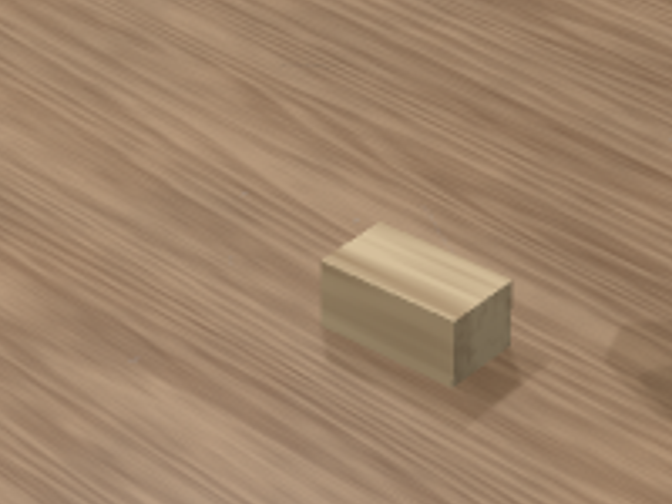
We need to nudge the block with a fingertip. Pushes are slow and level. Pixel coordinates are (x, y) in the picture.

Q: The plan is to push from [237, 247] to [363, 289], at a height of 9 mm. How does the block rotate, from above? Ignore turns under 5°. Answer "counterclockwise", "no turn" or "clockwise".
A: no turn
